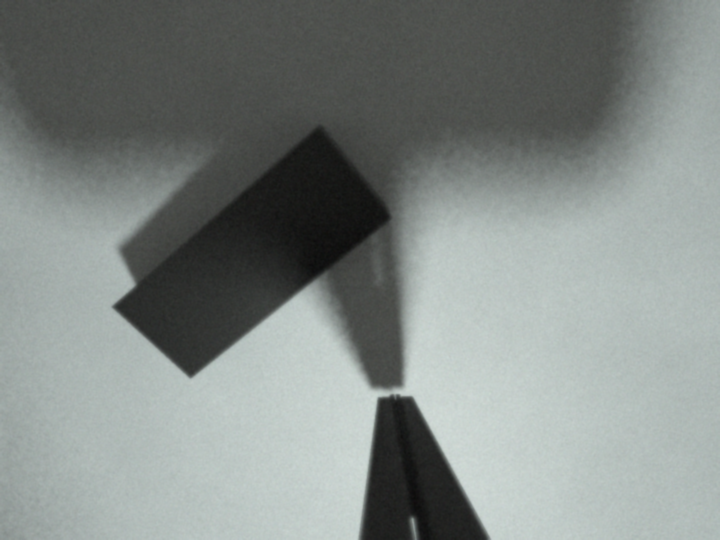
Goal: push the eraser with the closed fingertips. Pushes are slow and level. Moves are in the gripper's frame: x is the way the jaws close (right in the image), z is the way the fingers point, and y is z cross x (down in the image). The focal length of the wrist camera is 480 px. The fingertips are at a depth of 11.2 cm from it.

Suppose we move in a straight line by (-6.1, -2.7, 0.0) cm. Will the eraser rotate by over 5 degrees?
Yes
